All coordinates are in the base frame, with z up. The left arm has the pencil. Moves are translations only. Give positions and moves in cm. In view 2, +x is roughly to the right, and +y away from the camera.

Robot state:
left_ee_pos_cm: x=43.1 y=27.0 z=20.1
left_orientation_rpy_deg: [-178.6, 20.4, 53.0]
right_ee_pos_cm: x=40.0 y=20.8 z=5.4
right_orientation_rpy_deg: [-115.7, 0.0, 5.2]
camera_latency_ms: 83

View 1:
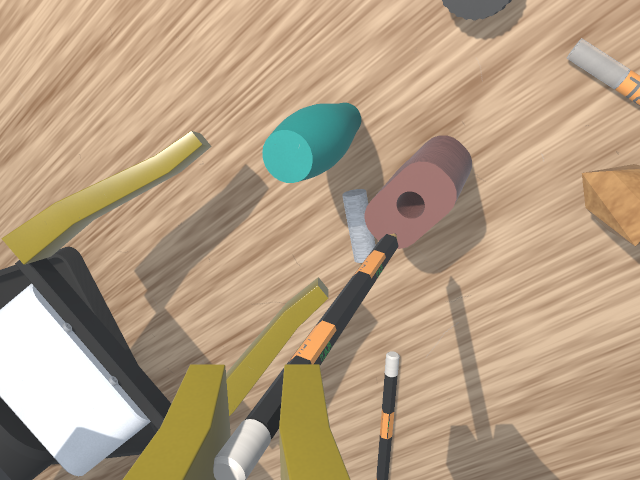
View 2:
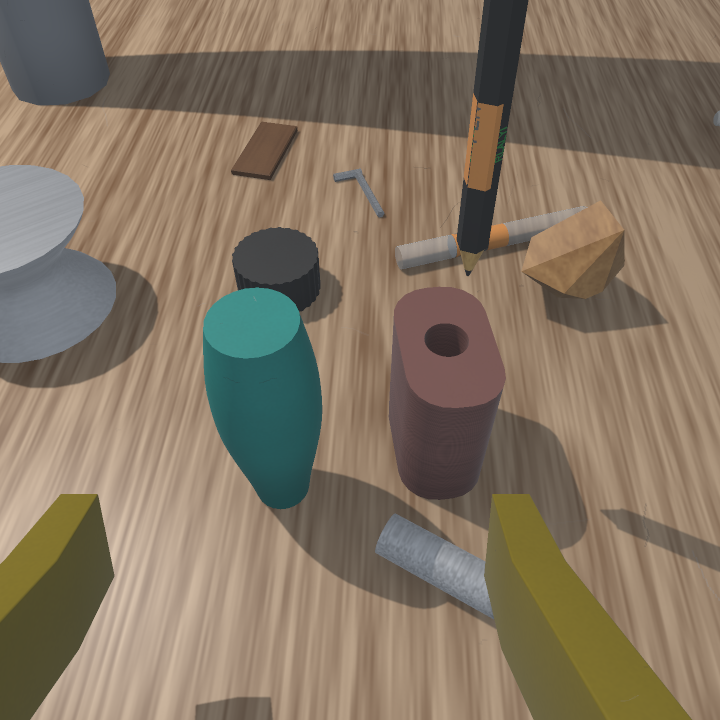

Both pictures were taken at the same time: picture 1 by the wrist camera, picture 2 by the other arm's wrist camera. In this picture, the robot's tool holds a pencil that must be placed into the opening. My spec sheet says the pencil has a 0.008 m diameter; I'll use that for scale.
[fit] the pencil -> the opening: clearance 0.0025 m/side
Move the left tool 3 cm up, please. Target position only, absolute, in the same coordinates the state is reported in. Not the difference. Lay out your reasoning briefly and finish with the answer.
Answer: Now at x=43.1 y=27.0 z=20.1
Move by x=0.0 y=0.0 z=3.0
x: 43.1 + 0.0 = 43.1
y: 27.0 + 0.0 = 27.0
z: 20.1 + 3.0 = 23.1
=> x=43.1 y=27.0 z=23.1
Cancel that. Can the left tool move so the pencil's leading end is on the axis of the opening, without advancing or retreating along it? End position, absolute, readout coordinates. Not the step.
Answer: x=42.8 y=27.2 z=20.1
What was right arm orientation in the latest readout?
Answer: [-115.7, 0.0, 5.2]
